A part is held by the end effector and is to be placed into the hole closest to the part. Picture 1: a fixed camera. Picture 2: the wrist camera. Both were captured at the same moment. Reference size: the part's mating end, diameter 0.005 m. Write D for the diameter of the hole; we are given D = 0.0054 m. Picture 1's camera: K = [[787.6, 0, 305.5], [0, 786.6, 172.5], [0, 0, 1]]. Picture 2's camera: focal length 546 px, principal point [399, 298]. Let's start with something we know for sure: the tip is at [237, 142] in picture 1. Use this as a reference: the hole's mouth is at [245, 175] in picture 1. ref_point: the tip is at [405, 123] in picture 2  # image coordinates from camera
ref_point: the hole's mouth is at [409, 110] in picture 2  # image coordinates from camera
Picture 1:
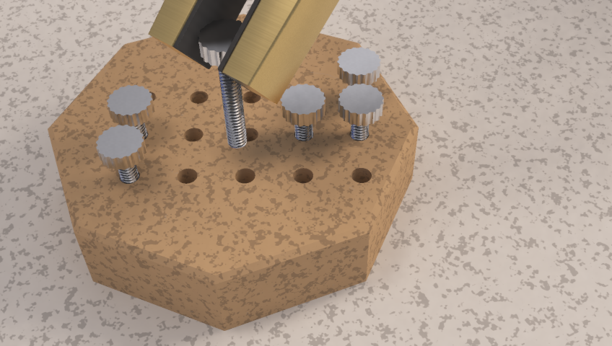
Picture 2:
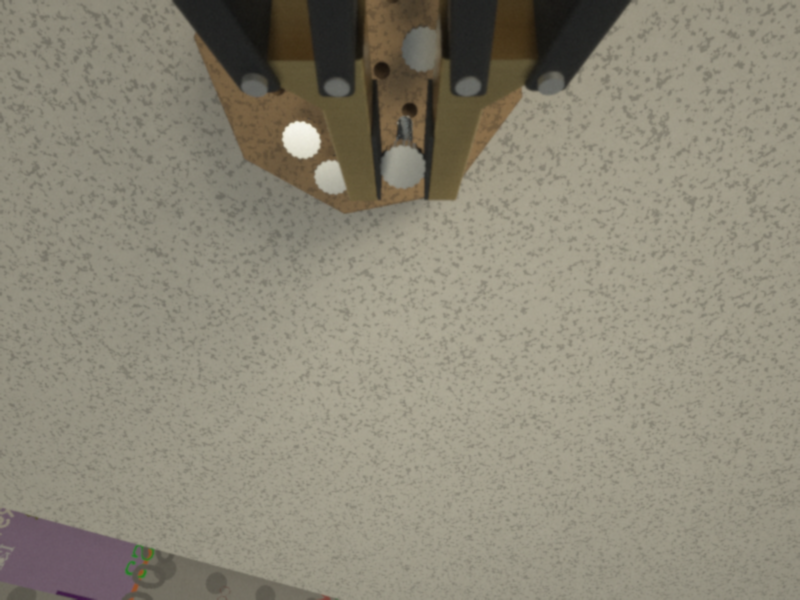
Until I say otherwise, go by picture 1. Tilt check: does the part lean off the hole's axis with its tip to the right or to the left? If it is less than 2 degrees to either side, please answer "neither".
neither
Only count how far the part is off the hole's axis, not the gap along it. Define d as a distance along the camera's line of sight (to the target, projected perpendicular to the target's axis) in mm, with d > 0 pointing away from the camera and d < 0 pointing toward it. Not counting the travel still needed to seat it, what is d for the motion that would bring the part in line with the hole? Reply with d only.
-0.8
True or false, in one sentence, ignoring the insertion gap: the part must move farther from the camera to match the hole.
False, it must not move farther from the camera.
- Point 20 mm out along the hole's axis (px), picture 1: [239, 121]
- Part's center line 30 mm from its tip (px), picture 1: [226, 49]
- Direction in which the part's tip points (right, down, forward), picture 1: [0.02, 0.67, 0.75]
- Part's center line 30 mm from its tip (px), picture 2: [403, 161]
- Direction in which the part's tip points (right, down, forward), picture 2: [0.03, -0.59, 0.80]
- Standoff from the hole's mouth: 12.1 mm
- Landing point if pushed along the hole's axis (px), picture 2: [405, 110]
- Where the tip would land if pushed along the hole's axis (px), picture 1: [241, 174]
